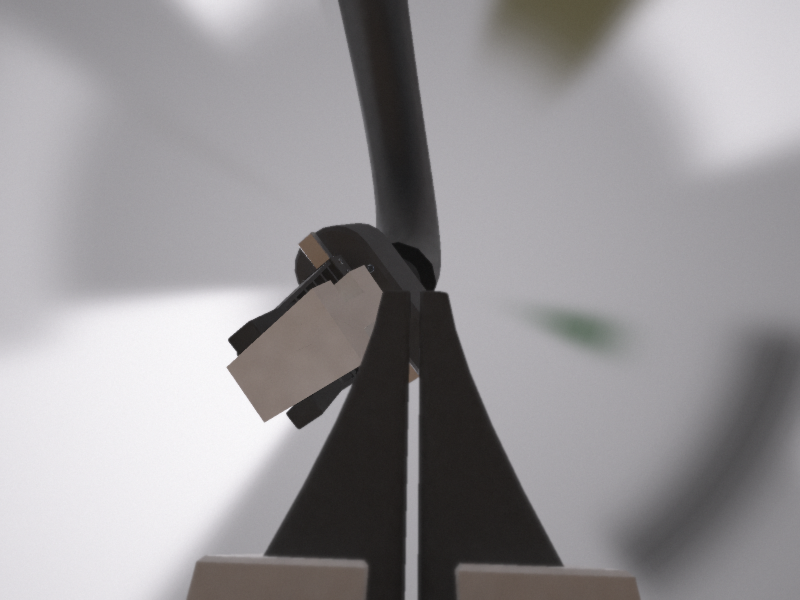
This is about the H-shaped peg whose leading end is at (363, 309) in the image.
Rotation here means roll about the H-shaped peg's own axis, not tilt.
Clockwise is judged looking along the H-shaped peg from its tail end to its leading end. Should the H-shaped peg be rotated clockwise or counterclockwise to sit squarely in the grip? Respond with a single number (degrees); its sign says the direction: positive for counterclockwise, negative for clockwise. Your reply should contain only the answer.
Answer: -4

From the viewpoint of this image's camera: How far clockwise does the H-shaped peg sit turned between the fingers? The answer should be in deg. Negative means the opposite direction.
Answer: 4

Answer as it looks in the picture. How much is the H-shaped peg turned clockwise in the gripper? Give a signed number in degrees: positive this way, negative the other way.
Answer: 4

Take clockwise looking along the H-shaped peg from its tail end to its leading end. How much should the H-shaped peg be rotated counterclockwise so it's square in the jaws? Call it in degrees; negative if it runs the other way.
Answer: -4
